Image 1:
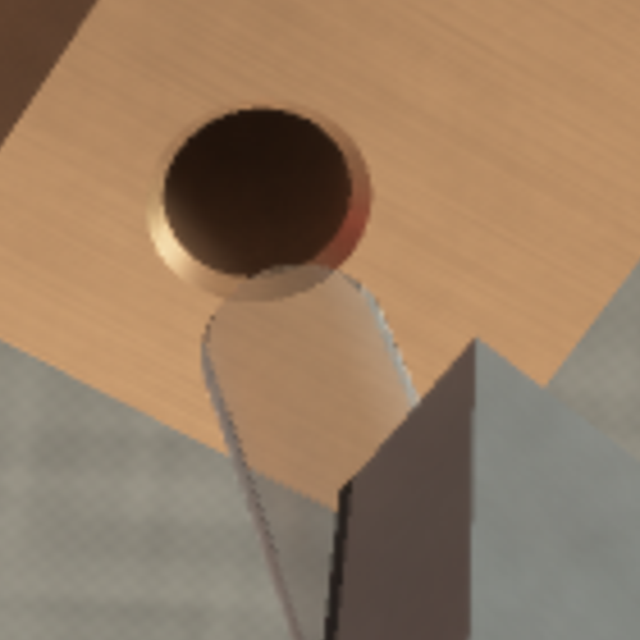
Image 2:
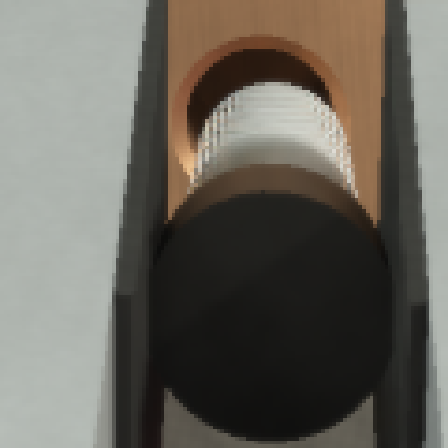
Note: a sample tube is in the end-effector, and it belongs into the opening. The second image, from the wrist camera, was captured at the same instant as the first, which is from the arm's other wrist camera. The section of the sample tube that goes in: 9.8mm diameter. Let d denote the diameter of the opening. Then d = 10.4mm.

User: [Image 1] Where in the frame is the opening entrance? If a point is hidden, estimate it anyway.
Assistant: [259, 202]

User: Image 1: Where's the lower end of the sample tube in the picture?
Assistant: [291, 339]

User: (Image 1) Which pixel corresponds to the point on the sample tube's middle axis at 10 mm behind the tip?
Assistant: [328, 440]

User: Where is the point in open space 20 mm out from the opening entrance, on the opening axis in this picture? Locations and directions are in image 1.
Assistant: [299, 380]

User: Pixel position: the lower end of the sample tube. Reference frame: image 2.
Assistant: [273, 156]

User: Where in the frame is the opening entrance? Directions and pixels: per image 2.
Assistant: [260, 123]

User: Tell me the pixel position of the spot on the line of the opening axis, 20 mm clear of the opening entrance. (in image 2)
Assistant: [266, 185]

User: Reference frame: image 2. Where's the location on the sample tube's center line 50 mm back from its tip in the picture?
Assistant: [271, 284]

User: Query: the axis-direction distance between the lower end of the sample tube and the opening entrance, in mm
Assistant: 14.2 mm

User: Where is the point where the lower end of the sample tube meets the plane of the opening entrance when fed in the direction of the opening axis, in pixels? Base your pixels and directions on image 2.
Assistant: [268, 114]

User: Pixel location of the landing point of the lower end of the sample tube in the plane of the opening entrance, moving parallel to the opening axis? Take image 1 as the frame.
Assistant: [262, 215]

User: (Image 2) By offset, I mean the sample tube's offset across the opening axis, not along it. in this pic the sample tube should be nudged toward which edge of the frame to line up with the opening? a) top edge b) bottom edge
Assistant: b

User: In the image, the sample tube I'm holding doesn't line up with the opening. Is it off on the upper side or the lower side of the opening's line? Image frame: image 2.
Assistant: upper

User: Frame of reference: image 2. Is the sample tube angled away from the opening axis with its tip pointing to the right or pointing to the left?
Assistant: Right

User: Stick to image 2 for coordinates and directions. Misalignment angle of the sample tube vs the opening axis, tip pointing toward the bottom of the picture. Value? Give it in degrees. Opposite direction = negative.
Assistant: +4.4

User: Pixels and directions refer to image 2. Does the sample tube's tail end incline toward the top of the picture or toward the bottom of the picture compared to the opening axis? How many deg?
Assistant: Up, 4.4°
